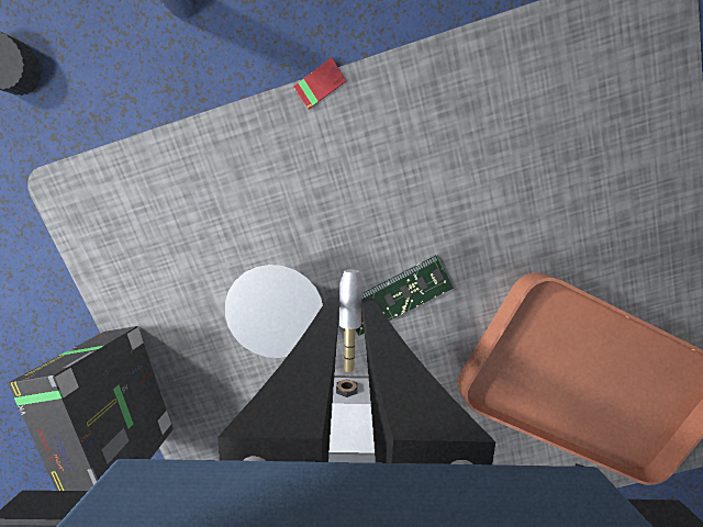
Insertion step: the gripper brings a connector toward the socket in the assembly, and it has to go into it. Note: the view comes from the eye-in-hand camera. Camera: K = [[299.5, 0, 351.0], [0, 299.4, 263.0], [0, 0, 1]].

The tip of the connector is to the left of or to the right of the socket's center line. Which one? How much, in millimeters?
0.9 mm right
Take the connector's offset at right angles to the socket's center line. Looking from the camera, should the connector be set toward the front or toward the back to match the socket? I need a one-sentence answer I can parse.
It should be set toward the front.
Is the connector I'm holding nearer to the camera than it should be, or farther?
It's farther than it should be.
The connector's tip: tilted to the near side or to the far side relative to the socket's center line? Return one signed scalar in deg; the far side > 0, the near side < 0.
0
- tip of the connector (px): [348, 370]
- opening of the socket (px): [346, 385]
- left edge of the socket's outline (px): [341, 385]
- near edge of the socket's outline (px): [346, 389]
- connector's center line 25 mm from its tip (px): [349, 332]
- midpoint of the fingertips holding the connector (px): [350, 300]
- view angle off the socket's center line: 56°
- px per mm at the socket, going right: 1.7
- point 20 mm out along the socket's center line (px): [347, 355]
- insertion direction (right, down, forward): [-0.03, 0.98, 0.20]
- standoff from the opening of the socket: 8.1 mm
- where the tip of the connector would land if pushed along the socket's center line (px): [348, 382]
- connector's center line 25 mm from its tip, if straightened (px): [349, 332]
